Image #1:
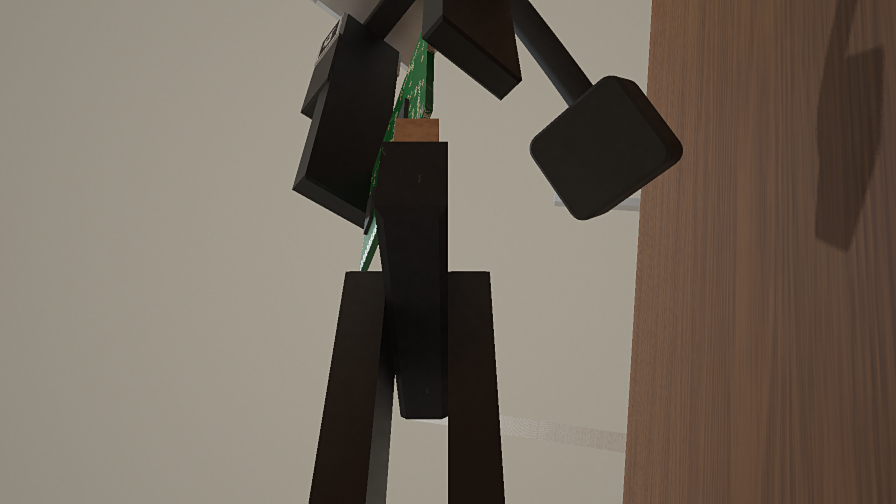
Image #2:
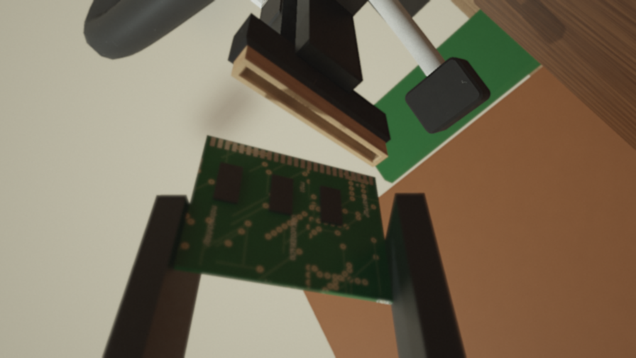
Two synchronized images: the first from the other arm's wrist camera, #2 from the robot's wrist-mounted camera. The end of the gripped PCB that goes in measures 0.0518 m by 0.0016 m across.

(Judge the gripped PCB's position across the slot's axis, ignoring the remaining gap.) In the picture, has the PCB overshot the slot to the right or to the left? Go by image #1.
It has overshot to the left.
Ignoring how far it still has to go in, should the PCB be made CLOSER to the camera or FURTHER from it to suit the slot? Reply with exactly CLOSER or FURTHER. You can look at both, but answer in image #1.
CLOSER
